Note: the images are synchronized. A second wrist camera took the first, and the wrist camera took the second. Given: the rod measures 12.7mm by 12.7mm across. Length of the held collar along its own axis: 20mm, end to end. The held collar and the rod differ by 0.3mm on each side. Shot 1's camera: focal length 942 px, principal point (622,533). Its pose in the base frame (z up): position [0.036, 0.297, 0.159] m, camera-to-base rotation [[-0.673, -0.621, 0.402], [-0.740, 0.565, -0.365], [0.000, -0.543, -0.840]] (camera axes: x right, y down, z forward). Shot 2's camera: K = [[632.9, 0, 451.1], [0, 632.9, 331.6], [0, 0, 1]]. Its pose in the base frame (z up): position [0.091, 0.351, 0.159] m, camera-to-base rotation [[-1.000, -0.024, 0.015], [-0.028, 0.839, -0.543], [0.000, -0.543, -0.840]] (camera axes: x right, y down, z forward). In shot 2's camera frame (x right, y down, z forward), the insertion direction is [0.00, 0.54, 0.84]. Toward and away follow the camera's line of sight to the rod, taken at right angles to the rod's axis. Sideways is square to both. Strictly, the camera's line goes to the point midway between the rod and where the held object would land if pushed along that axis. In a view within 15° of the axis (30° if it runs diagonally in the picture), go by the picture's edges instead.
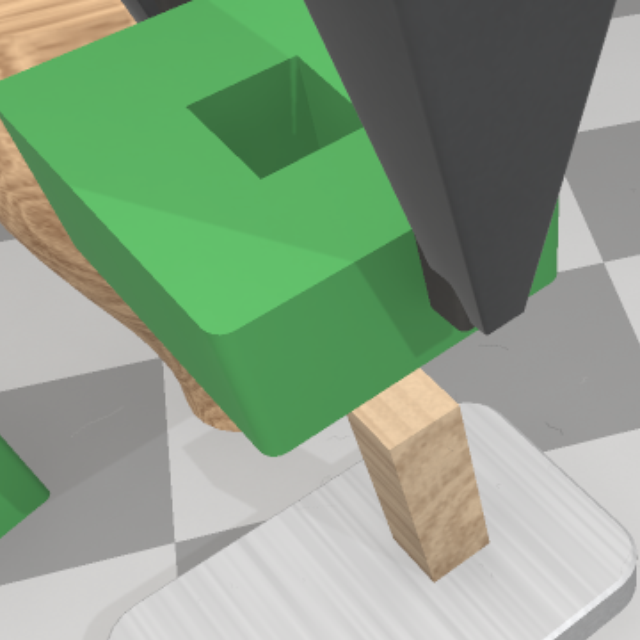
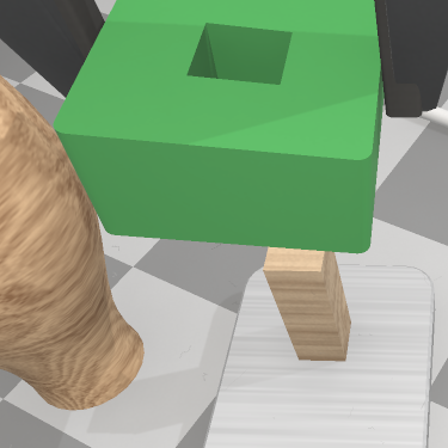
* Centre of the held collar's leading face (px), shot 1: (319,257)
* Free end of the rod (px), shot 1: (400,403)
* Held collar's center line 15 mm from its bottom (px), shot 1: (291,156)
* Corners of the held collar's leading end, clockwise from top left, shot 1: (67,238), (357,95), (564,276), (271,465)
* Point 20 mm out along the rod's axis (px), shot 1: (370,303)
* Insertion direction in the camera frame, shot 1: [0.00, 0.54, 0.84]
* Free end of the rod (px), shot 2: (296,248)
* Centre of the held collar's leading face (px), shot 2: (259,155)
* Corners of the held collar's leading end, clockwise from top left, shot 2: (166,70), (384,93), (369,255), (101,235)
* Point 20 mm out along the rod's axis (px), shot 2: (275,182)
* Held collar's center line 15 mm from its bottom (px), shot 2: (247,82)
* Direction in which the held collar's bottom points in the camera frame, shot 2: [-0.12, 0.54, 0.83]
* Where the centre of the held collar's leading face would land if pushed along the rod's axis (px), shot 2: (295,265)
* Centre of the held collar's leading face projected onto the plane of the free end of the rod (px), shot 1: (375,422)
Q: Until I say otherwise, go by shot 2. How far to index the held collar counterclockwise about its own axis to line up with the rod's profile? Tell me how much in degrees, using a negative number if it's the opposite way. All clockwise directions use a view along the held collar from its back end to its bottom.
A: -1.6
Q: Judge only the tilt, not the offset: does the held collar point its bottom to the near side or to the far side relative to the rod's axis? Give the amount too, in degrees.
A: 2.5° to the far side
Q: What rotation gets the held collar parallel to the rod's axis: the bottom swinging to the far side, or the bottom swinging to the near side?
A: Near side
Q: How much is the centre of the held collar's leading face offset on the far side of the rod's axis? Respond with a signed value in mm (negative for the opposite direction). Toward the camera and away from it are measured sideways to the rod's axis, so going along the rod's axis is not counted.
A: -4.7
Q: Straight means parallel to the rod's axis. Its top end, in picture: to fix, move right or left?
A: left
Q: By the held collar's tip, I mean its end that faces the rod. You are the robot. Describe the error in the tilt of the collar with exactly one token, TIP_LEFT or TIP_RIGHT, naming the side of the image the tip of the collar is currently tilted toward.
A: TIP_LEFT
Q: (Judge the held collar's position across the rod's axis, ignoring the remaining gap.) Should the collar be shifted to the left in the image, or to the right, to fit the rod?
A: It should be shifted to the right.
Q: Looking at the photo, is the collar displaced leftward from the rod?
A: Yes
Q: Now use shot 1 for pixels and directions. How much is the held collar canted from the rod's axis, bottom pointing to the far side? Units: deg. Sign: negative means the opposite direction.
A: 6.3
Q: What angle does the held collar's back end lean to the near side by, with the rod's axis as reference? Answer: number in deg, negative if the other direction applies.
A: 6.3
